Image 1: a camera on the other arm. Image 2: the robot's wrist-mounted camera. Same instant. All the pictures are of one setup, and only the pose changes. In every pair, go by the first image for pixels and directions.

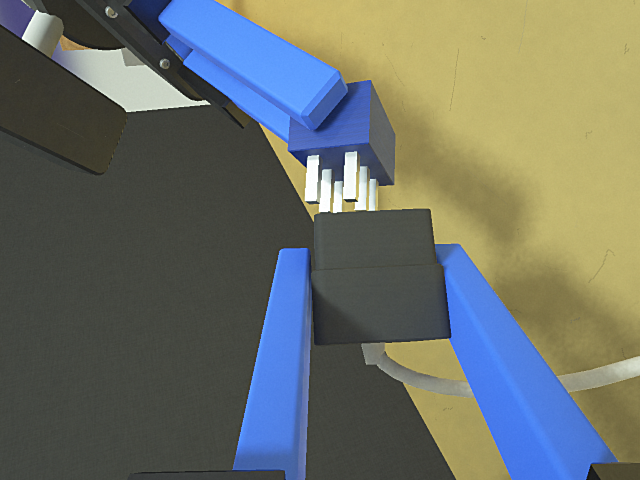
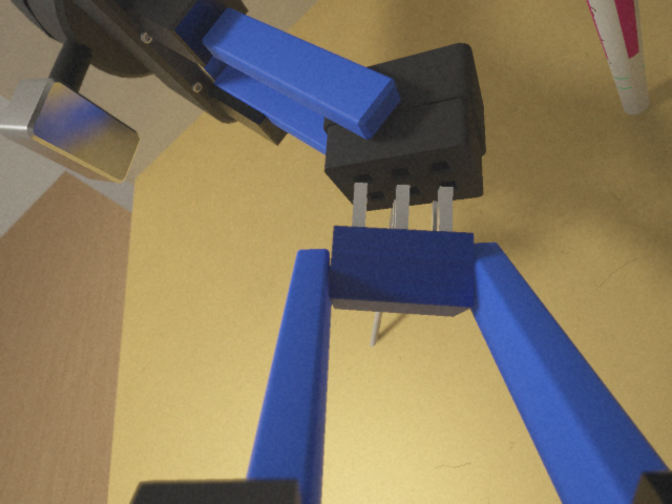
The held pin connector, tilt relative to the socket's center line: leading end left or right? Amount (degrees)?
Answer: 6° left
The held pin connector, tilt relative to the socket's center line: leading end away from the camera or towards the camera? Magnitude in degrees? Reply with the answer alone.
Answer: 2° away
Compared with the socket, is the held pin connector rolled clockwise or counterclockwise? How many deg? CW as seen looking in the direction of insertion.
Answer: 21° clockwise

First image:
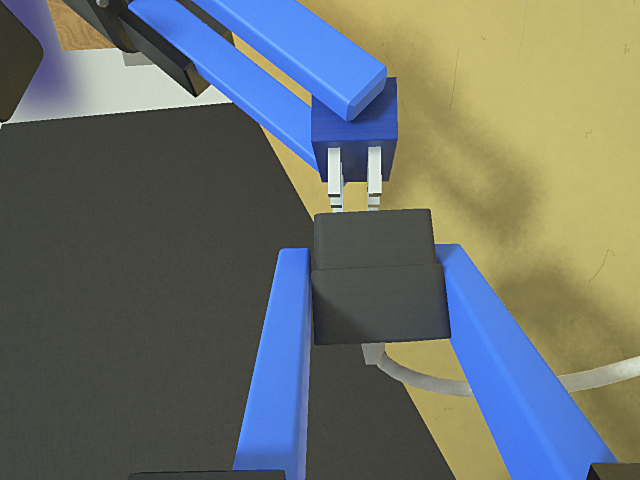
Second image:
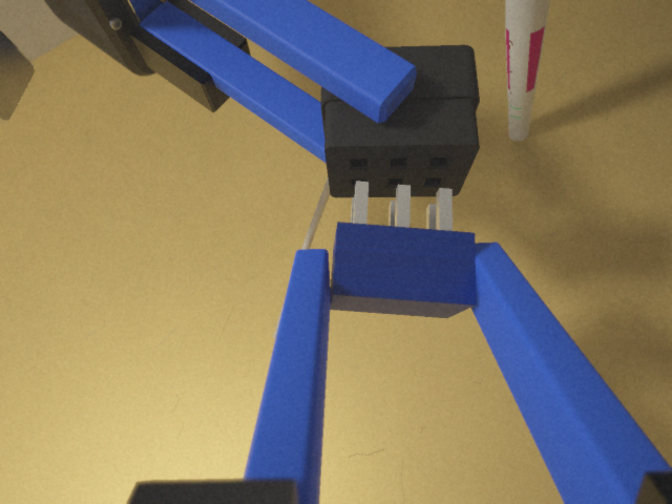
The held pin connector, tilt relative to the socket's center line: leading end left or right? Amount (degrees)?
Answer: 4° left
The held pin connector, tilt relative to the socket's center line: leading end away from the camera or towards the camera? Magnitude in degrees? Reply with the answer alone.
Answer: 3° away
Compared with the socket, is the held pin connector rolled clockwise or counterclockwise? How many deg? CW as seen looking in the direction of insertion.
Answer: 6° clockwise

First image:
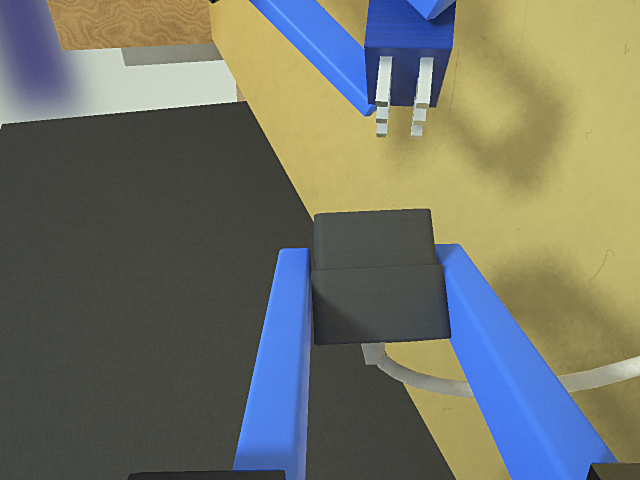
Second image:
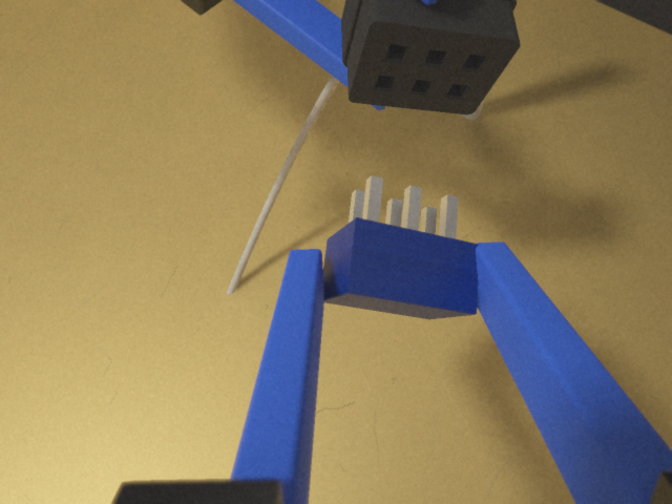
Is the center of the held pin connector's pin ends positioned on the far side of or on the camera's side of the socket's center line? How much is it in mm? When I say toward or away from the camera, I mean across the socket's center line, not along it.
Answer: 3.5 mm to the camera's side
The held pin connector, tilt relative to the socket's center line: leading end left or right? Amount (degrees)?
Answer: 11° left
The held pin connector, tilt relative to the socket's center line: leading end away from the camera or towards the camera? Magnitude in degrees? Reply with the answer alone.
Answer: 5° away
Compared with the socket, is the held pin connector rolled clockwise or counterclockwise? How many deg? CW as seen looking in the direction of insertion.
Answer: 8° clockwise

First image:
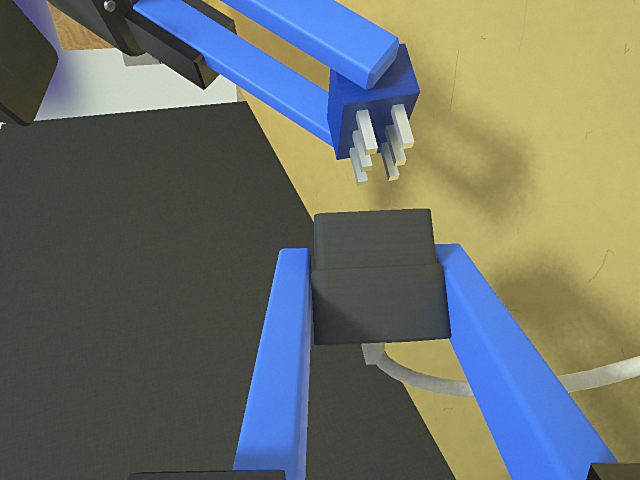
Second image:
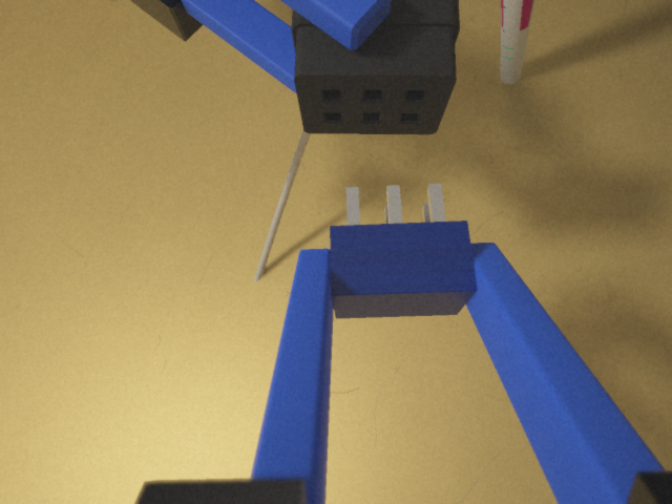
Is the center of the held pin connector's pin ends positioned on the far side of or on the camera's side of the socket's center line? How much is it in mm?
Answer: 8.0 mm to the far side
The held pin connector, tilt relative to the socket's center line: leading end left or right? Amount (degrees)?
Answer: 9° right
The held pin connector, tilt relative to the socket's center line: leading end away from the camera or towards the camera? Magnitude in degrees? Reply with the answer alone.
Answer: 1° towards
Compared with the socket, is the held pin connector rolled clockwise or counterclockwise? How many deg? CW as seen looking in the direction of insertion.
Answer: 1° counterclockwise
